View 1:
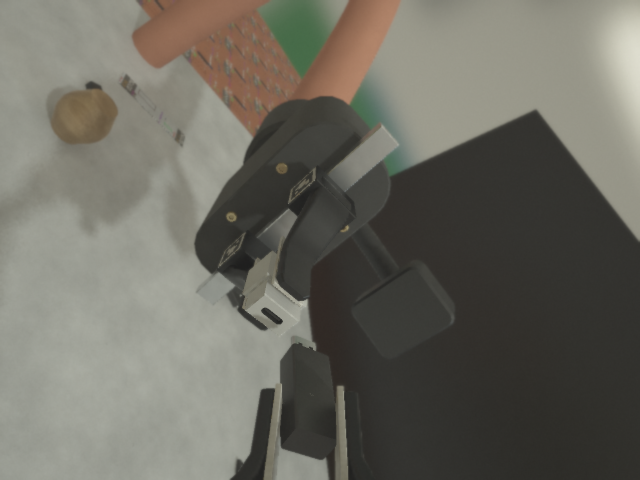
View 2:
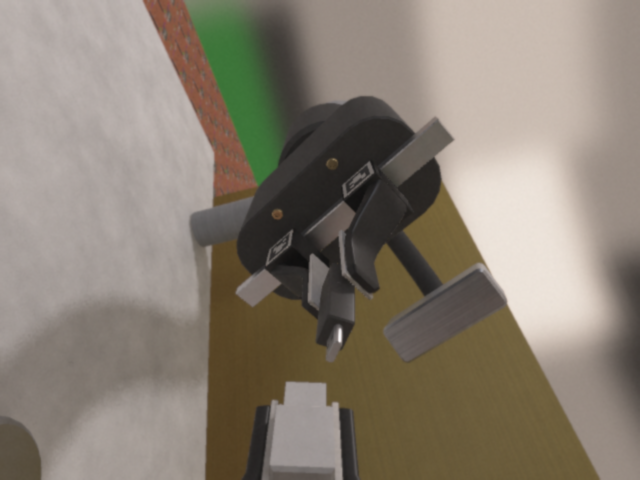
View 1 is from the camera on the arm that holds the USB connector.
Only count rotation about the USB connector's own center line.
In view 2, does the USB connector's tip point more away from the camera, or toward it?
Toward
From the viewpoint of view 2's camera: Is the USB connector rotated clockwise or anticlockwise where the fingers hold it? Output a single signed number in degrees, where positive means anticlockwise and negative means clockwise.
29
